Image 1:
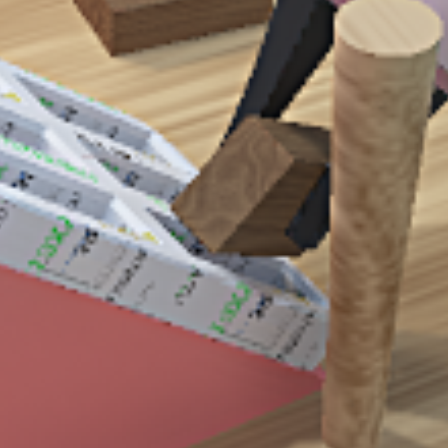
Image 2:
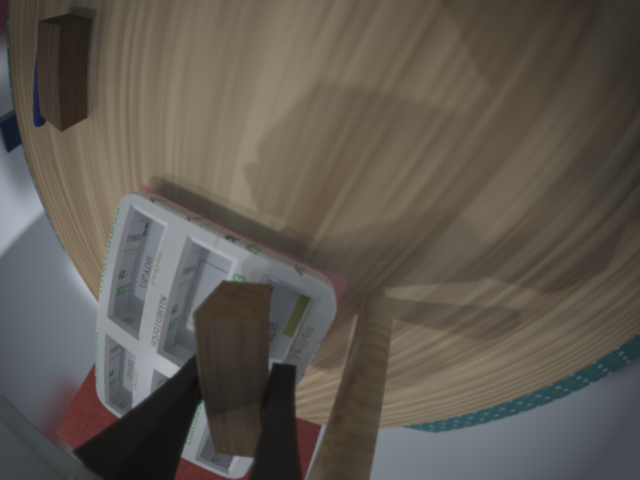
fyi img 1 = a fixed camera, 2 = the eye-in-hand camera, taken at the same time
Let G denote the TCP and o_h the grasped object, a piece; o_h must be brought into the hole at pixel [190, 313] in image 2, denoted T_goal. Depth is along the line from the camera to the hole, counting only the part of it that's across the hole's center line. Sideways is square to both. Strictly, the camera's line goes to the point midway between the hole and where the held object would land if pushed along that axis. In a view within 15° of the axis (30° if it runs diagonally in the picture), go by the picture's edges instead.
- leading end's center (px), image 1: (234, 235)
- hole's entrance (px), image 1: (170, 189)
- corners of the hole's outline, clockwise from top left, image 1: (84, 143), (216, 197), (253, 234), (121, 181)
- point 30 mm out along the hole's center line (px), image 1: (240, 90)
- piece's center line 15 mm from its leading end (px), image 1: (274, 189)
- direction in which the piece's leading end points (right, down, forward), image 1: [-0.65, 0.75, 0.16]
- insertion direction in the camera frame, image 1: [-0.57, 0.82, 0.09]
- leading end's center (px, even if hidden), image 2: (247, 348)
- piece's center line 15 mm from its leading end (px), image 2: (240, 372)
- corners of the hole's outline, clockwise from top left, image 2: (190, 241), (231, 262), (194, 372), (160, 351)
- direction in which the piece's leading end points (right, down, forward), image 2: [-0.11, -0.12, 0.99]
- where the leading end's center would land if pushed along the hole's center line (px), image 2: (249, 344)
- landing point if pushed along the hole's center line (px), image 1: (226, 245)
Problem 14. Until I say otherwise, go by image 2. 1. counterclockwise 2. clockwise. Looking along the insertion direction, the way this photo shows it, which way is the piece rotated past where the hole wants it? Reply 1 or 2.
1
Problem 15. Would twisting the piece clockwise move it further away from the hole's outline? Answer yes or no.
No
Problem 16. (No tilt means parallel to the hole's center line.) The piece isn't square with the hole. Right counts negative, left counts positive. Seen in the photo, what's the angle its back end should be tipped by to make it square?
6.4°
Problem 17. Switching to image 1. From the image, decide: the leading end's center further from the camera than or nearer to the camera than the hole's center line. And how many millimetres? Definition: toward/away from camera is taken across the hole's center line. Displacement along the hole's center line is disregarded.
16.6 mm nearer
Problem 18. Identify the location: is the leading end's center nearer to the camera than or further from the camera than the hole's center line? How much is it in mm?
16.6 mm nearer
